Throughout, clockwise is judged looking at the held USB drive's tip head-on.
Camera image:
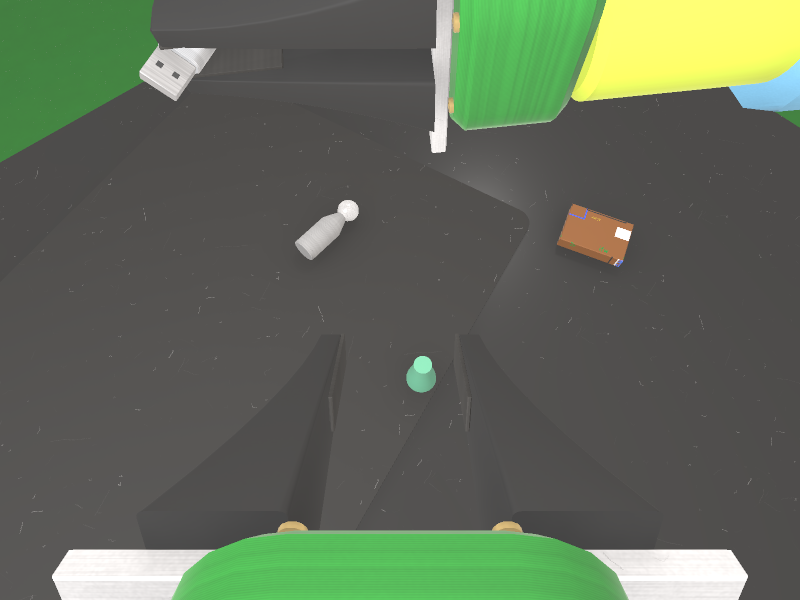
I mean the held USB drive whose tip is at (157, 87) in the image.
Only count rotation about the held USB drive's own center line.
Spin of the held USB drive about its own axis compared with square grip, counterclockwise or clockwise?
clockwise
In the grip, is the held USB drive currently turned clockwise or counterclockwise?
clockwise
